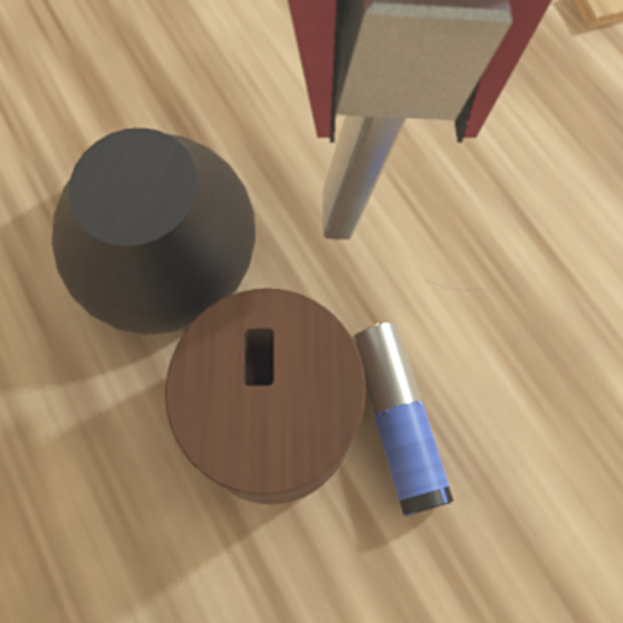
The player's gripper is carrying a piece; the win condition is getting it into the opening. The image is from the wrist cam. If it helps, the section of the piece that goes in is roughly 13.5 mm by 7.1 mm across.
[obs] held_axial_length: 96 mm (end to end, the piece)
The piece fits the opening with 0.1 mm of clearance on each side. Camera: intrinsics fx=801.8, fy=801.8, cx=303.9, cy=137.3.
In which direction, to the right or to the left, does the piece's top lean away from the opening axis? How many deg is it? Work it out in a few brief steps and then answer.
Leading end at (337, 212)
50 mm back along its center line: (373, 116)
If it were straight, that would be at (347, 111)
The difference has a component of 26.0 px to the right
At about 5.49 px/mm, that's 26.0 / 5.49 = 4.7 mm
Its top leans asin(4.7 / 50) = 5° that way, so its leading end points to the left
Final answer: Right, 5°

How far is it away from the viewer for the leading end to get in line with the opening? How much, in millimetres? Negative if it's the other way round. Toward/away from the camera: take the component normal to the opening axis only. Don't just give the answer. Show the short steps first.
Leading end at (337, 212), opening at (259, 356)
Gap along the axis ≈ 18.8 mm
Pushed straight in, it lands at (334, 239)
Its miss has a component of 115.5 px away from the viewer
Scale that way ≈ 3.92 px/mm
Offset = 115.5 / 3.92 = 29.5 mm
Final answer: -29.5

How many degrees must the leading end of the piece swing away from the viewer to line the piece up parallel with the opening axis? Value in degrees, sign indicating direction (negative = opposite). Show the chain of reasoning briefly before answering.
Leading end at (337, 212)
50 mm back along its center line: (373, 116)
If it were straight, that would be at (347, 111)
The difference has a component of 4.9 px toward the viewer
At about 4.84 px/mm, that's 4.9 / 4.84 = 1.0 mm
Its top leans asin(1.0 / 50) = 1° that way, so its leading end points away from the viewer
Final answer: -1
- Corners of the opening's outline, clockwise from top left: (244, 328), (274, 328), (274, 385), (243, 386)
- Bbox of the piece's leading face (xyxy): [322, 185, 352, 239]
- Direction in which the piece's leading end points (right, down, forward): [-0.10, 0.43, 0.90]
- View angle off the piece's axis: 22°
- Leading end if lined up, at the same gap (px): (255, 339)
